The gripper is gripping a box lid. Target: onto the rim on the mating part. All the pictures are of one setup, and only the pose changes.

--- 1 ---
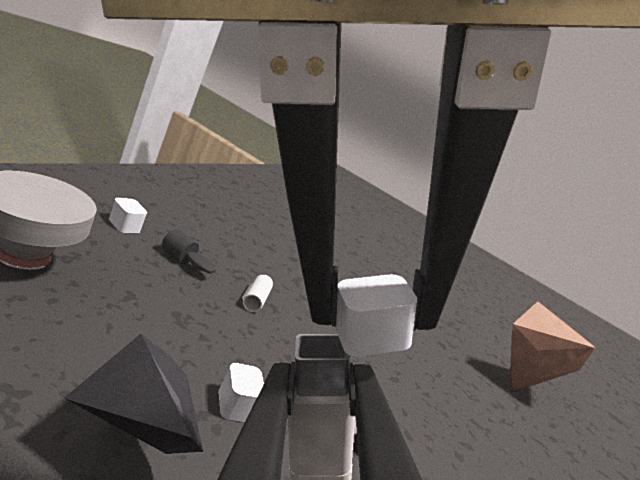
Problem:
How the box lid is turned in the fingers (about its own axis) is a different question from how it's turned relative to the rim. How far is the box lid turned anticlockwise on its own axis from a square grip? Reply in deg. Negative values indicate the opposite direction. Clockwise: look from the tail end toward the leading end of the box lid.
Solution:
+16

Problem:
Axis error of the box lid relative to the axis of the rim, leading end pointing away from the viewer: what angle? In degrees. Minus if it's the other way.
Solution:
0

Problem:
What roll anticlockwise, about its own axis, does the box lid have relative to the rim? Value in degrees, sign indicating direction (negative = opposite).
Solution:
+12

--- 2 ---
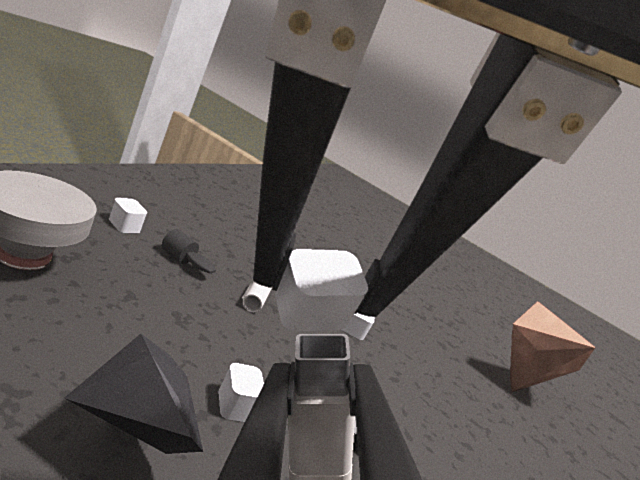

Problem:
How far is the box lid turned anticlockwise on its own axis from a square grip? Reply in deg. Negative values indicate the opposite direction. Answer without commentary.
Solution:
+21

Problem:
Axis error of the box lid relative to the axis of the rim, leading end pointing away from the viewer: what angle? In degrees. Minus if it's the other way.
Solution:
+15

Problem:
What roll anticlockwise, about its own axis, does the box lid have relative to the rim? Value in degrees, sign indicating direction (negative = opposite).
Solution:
+17

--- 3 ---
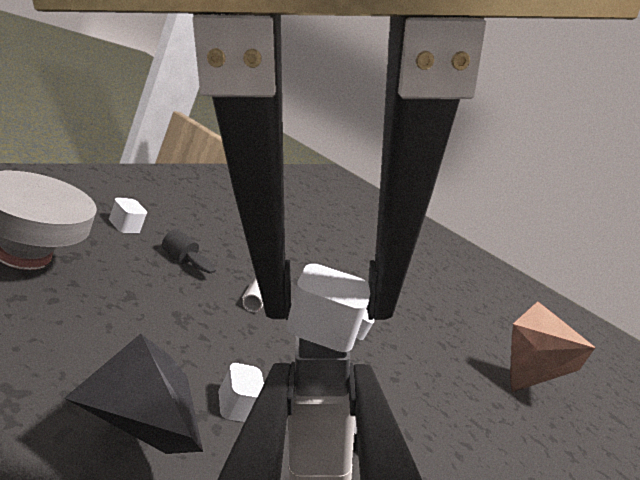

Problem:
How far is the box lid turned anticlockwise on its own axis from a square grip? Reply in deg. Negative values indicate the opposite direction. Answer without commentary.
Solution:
-14

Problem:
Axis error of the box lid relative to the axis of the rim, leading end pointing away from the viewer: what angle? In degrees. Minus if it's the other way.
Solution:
0

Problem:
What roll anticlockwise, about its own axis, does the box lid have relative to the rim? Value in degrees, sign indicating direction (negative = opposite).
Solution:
-14

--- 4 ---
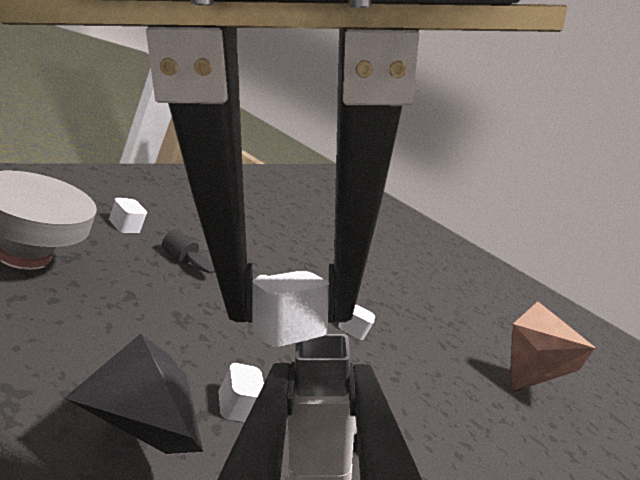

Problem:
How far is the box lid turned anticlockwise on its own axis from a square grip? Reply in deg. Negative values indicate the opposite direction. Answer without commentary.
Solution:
+32

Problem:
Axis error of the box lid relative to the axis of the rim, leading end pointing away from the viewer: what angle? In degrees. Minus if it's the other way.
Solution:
-14

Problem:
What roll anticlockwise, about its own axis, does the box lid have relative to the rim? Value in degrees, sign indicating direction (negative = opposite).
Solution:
+32

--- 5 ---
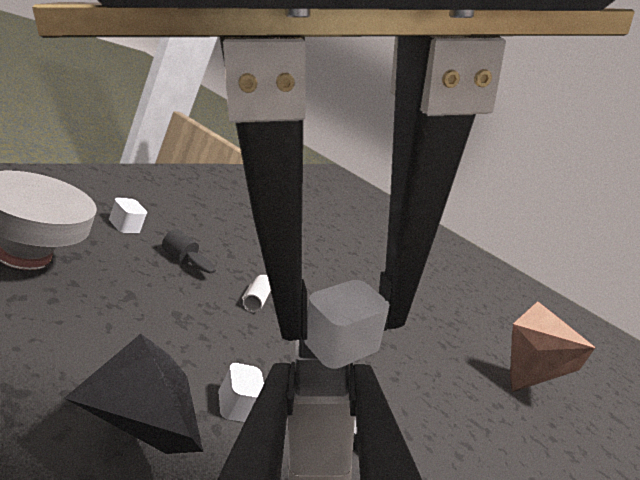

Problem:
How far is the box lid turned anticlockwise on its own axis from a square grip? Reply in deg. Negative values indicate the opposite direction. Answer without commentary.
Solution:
+23

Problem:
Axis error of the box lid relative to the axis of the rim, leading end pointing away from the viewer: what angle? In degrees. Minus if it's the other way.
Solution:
+2

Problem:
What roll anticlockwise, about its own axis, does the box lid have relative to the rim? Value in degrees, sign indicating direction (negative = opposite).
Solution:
+34

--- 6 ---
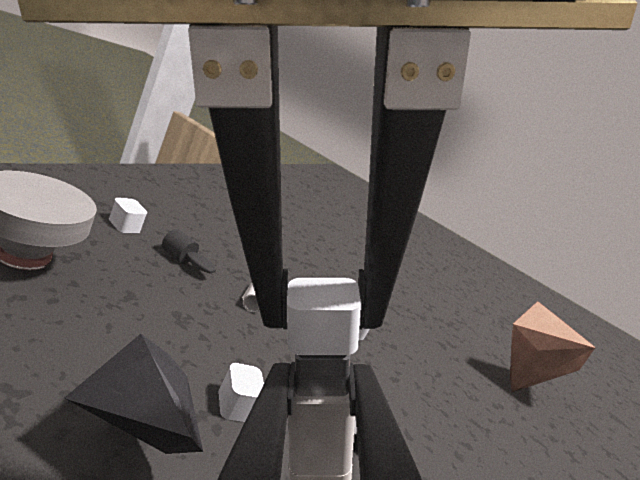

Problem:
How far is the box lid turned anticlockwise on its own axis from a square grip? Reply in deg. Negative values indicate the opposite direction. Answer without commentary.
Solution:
0

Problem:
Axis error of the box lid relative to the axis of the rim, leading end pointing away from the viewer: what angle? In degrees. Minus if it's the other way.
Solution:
0

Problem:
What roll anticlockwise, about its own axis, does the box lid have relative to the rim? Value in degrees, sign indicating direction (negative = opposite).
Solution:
0

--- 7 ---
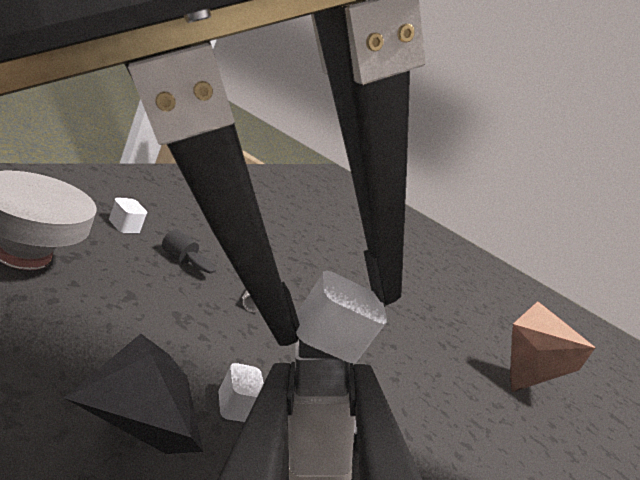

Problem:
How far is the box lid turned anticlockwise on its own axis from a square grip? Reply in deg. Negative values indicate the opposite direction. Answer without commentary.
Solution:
-24

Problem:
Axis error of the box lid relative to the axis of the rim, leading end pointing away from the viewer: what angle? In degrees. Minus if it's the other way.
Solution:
-3

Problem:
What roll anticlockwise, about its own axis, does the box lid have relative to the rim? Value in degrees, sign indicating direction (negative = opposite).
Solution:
0

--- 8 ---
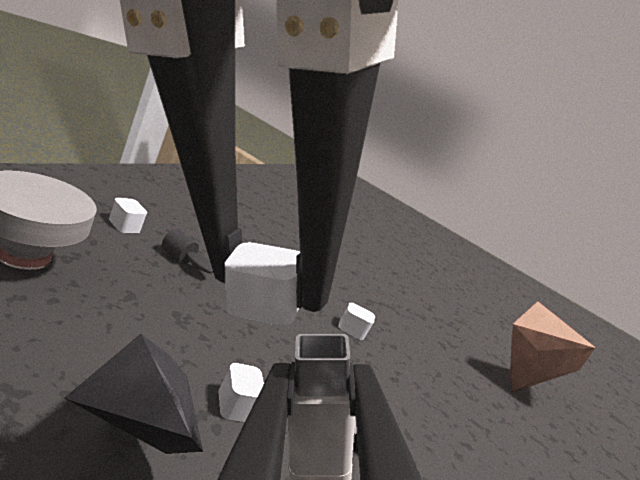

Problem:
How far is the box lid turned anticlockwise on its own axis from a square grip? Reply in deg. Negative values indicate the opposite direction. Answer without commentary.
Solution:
+15

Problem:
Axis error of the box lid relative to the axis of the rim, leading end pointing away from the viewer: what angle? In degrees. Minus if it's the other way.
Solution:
+2

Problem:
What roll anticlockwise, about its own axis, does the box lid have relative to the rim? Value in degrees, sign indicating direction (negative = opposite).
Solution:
-13
